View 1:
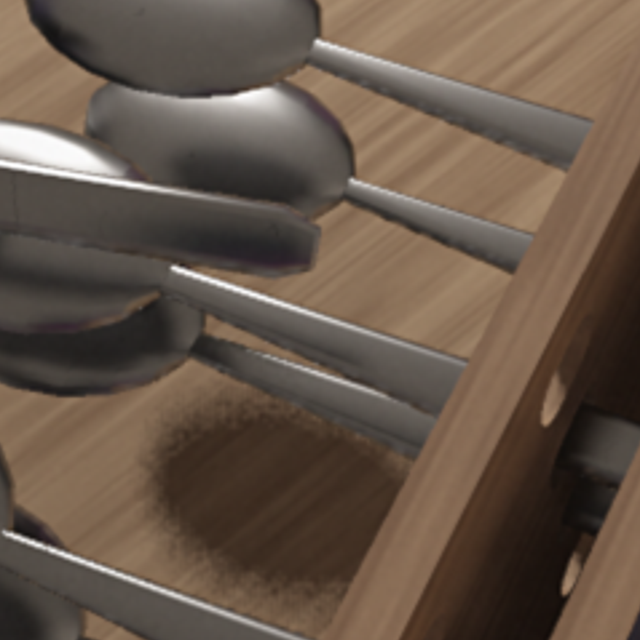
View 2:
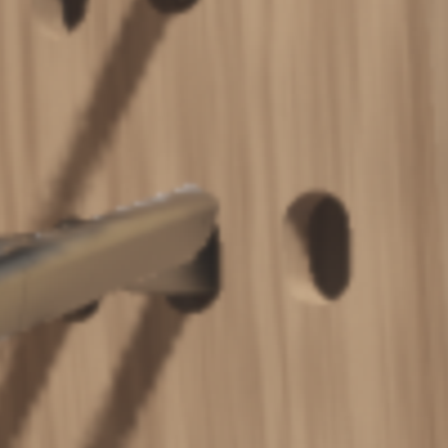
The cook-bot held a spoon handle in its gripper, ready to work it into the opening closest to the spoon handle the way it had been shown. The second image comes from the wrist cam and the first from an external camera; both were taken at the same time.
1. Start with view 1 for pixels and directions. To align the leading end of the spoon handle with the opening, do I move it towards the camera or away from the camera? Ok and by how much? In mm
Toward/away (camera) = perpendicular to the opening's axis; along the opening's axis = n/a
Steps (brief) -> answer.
View 1: leading end at [316, 248], opening at [513, 347]
View 2: leading end at [205, 217], opening at [317, 247]
Let g be the gap along the axis, d the offset away from view 1's camera, and s the offset downward in view 1
s ≈ -2.6 mm
In view 1 it looks 24.1 mm out along the axis: 0.97 g - 0.24 d = 24.1
In view 2 it looks 11.2 mm out along the axis: 0.45 g + 0.85 d + 0.28 s = 11.2
Solving: g = 25.0 mm, d = 0.8 mm
Answer: Towards, 0.8 mm
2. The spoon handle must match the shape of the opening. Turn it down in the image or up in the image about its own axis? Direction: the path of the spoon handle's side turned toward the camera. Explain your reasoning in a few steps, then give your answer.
Across its leading end, its midline runs from [312, 270] to [319, 225]
Matched to the opening, that would run from [309, 267] to [322, 228]
So it's rolled about 31° down in the image
Answer: Up
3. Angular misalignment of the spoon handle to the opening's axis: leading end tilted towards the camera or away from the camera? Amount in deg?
Away, 5°
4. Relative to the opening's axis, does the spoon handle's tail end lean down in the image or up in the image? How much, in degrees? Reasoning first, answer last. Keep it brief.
Leading end at [316, 248]
30 mm back along its center line: [55, 204]
If it were straight, that would be at [79, 160]
The difference has a component of 50.4 px down in the image
At about 9.0 px/mm, that's 50.4 / 9.0 = 5.6 mm
Its tail end leans asin(5.6 / 30) = 11° that way, so its leading end points up in the image
Answer: Down, 11°
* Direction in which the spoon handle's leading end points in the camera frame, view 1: [0.98, 0.15, -0.09]
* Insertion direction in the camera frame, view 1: [0.93, 0.32, -0.20]
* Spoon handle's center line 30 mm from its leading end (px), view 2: [32, 282]
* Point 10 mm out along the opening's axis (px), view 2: [275, 246]
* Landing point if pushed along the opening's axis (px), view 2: [318, 223]
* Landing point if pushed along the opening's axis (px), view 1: [523, 325]
